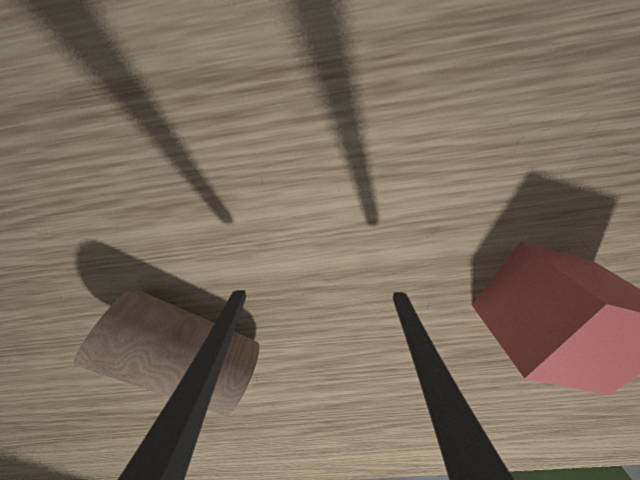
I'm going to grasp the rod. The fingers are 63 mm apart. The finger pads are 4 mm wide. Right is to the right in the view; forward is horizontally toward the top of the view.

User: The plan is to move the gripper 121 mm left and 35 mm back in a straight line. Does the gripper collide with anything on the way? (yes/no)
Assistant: yes
